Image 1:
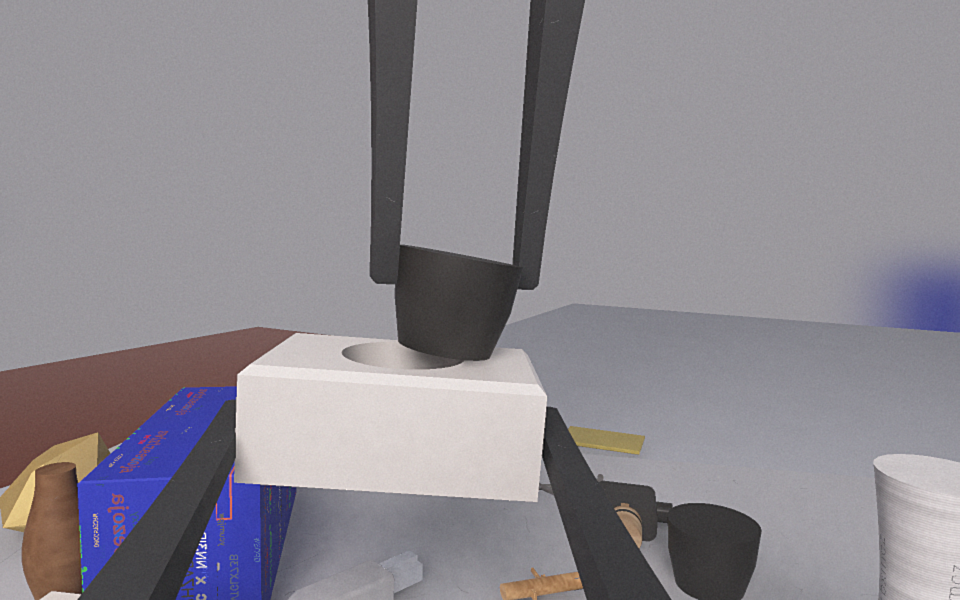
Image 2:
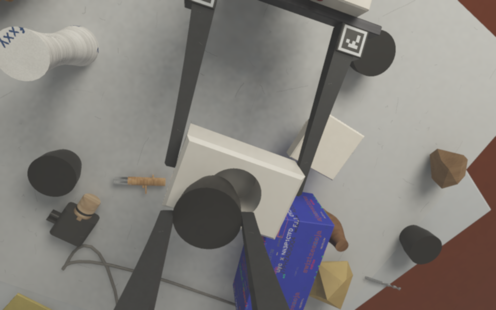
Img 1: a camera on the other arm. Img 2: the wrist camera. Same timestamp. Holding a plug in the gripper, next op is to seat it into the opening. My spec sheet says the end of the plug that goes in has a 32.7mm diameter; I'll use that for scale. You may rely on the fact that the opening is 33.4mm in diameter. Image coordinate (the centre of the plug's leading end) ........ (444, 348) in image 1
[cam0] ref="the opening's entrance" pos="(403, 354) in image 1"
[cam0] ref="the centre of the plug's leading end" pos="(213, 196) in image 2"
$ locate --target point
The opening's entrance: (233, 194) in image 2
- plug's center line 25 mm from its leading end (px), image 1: (460, 260)
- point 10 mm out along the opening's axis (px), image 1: (406, 318)
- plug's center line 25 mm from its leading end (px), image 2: (207, 218)
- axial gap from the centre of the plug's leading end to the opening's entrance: 1.6 mm
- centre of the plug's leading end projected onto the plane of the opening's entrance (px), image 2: (213, 194)
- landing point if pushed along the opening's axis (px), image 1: (443, 354)
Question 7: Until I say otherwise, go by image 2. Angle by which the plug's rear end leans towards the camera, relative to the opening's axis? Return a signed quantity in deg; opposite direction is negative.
1
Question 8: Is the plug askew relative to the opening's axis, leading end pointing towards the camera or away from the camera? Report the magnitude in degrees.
away, 1°
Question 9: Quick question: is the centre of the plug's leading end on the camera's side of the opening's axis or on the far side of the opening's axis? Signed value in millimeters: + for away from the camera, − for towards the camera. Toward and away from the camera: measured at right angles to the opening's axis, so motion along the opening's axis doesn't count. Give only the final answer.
-0.8
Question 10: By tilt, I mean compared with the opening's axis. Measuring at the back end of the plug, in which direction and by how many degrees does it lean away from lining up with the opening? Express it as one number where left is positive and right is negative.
+6°
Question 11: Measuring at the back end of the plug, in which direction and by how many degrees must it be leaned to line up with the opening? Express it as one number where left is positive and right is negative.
-6°
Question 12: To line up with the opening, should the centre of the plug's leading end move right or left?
right
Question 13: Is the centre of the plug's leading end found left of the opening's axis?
yes
